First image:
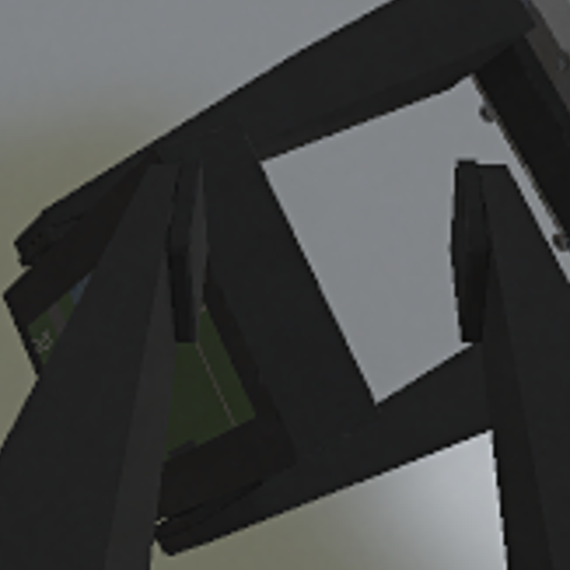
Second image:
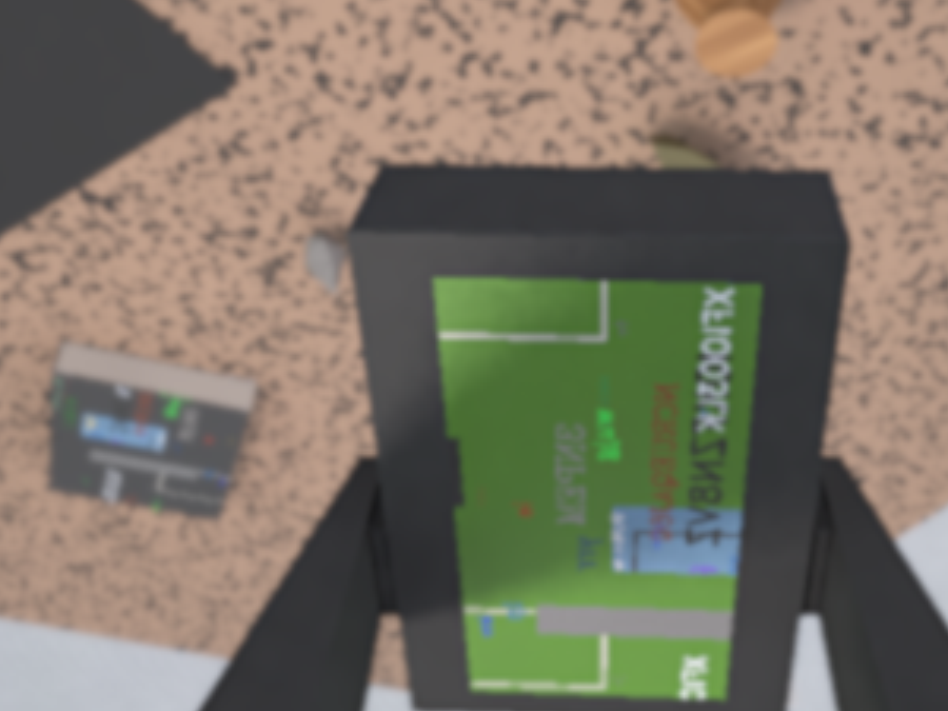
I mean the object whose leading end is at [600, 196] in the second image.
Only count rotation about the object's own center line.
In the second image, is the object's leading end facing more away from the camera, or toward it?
Toward
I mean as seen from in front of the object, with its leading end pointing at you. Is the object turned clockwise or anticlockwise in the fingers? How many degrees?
2.5 degrees clockwise
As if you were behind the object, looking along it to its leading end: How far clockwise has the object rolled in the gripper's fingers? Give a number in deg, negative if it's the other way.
-2.5
